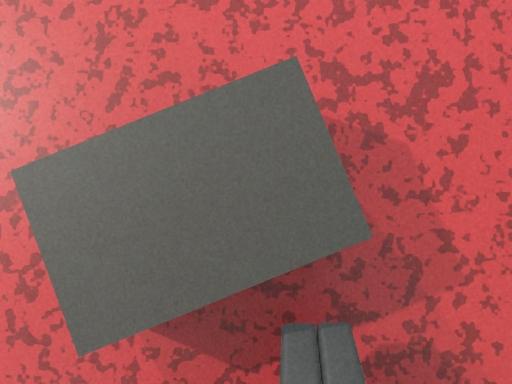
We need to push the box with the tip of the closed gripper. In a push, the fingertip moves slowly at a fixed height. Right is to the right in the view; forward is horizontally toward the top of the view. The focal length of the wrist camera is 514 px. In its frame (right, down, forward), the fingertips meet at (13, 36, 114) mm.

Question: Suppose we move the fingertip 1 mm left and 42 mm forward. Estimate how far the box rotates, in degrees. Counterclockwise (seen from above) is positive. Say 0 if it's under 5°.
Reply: 37
